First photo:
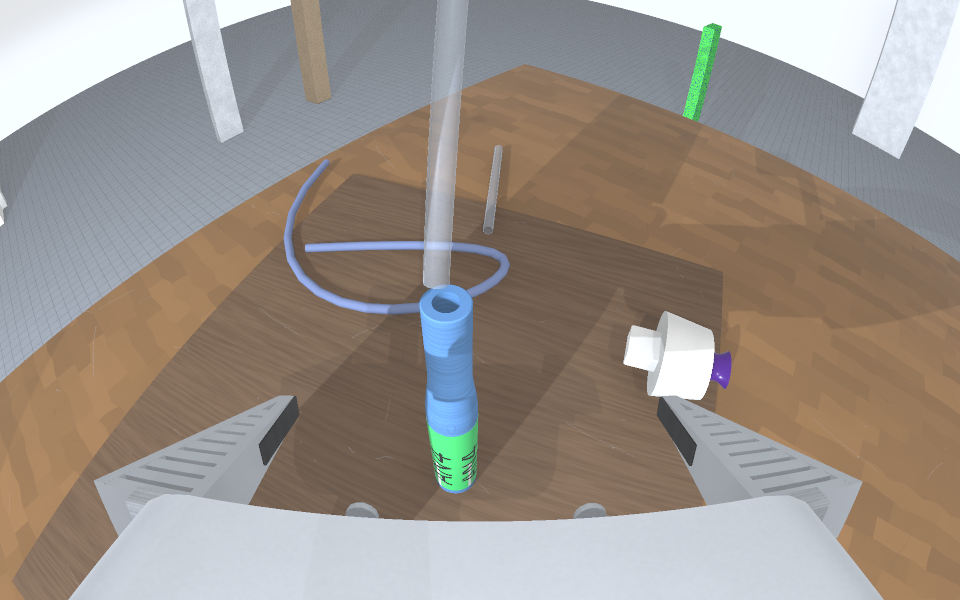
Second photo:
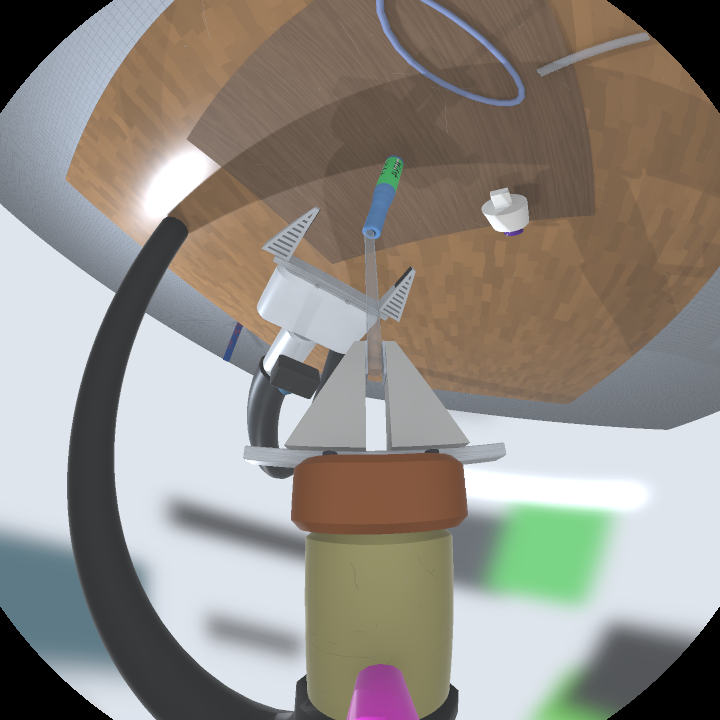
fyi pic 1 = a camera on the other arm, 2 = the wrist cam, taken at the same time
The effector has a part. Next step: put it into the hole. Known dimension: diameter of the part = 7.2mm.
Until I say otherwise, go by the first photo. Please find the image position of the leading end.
(436, 283)

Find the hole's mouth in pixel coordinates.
(446, 302)

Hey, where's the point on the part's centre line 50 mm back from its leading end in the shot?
(446, 94)

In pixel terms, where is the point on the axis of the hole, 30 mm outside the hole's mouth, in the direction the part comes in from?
(442, 213)

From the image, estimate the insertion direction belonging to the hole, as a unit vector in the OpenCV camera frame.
[-0.02, 0.69, 0.73]

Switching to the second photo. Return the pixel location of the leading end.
(369, 233)

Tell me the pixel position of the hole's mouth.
(371, 233)

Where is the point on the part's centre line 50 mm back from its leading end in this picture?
(371, 272)

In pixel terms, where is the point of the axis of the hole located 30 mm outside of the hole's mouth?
(362, 260)

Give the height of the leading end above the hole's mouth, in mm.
5 mm

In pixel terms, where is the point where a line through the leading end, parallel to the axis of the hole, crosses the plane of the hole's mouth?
(370, 229)

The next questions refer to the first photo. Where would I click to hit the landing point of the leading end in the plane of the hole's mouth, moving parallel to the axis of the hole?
(436, 295)

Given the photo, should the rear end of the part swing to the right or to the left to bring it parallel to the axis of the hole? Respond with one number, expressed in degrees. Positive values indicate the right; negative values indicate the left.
-5

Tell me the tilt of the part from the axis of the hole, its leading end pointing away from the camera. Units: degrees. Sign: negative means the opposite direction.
-19

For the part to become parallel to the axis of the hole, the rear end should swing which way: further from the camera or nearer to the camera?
Nearer

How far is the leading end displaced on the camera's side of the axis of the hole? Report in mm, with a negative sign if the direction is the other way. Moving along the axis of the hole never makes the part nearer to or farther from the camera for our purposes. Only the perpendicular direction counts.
-3

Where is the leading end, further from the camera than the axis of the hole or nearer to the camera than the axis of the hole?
Further

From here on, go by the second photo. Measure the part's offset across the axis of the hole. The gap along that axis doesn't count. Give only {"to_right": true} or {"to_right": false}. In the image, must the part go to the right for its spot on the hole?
{"to_right": true}

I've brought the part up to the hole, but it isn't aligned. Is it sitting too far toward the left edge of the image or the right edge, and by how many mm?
The left edge, 2 mm
